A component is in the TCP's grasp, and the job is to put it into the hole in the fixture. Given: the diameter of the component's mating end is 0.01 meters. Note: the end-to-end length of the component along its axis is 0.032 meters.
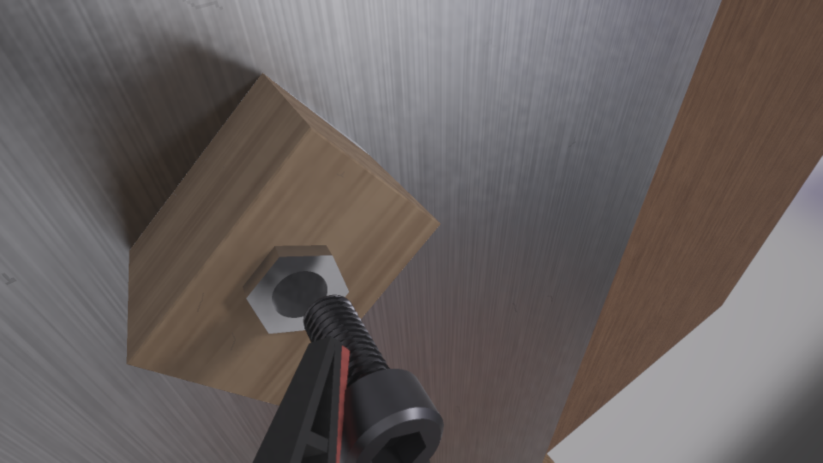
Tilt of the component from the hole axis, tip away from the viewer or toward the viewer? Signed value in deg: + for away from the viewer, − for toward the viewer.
-1.3

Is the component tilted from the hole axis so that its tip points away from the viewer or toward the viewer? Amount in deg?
1.3° toward
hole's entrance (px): (300, 295)

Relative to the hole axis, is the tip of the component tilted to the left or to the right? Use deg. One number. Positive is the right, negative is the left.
-0.4
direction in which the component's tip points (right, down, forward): [-0.44, -0.48, 0.76]
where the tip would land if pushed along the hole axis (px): (312, 284)
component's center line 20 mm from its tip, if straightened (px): (365, 390)
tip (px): (327, 314)
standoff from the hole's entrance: 10.3 mm
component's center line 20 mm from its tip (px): (367, 392)

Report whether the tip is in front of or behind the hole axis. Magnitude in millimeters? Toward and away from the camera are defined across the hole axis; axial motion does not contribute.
1.0 mm in front

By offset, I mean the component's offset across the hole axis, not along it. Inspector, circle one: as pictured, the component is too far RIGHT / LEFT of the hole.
Right

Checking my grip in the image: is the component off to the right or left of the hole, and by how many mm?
Right, 3.1 mm
